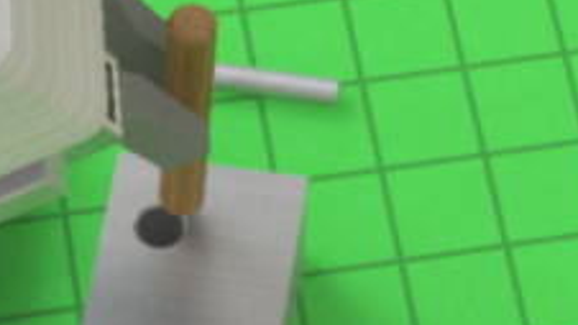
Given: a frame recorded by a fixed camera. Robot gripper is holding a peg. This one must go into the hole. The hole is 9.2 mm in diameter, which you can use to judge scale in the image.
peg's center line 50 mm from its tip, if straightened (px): (177, 53)
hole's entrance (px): (160, 225)
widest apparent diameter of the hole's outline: 48 px
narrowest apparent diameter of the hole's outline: 41 px
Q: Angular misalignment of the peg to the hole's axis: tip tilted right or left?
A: left
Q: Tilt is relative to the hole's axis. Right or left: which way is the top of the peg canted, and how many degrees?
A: Right, 2.7 degrees
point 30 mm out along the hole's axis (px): (157, 142)
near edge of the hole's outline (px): (161, 246)
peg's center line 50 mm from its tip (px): (191, 51)
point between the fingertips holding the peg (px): (184, 111)
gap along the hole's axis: 4.9 mm
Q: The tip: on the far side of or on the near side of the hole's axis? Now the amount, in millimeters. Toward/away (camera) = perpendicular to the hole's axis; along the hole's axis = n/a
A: far side, 2.9 mm
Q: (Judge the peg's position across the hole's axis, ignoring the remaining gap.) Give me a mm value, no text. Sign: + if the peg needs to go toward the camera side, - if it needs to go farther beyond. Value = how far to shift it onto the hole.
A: 2.9
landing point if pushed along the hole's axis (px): (182, 211)
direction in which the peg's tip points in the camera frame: [-0.08, 0.58, 0.81]
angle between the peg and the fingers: 36.1 degrees
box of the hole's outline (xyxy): [136, 204, 184, 246]
